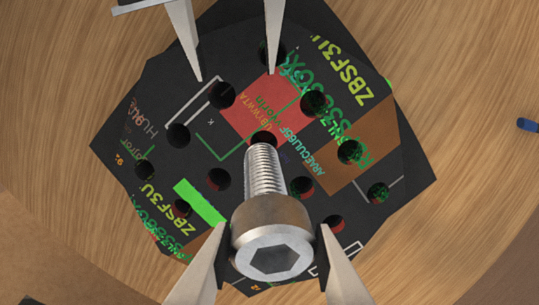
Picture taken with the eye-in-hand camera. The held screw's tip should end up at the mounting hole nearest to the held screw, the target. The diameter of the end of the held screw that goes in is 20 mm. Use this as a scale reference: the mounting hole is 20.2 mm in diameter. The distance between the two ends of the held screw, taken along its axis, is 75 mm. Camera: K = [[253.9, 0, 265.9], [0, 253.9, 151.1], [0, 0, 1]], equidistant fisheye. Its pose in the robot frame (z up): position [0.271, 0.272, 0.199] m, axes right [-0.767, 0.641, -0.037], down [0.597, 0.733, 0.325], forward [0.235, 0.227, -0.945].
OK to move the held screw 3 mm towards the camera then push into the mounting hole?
No. That move goes the wrong way. Tilt the held screw's tail end 8° left and 7° towards the camera, pivoting on its tip. Move the held screw 3 mm away from the camera. Then guide it straight in.
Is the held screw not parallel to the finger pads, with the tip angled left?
yes
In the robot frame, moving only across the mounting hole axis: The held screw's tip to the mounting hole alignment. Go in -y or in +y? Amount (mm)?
2 mm +y
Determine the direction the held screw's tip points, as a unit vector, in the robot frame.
[0.00, -0.18, -0.98]
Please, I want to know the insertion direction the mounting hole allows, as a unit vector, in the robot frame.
[0.00, 0.00, -1.00]
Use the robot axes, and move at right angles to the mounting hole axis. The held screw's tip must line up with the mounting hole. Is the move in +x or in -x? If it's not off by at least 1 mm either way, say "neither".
+x
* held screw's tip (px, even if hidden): (261, 157)
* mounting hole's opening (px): (263, 143)
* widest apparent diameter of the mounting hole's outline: 28 px
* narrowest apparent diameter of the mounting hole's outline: 27 px
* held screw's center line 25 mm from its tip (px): (264, 180)
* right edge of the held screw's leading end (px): (276, 158)
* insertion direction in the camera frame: [0.04, -0.33, 0.94]
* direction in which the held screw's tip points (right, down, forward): [-0.08, -0.45, 0.89]
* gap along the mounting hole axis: 35 mm
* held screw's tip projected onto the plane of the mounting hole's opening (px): (263, 140)
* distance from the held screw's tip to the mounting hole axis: 3 mm
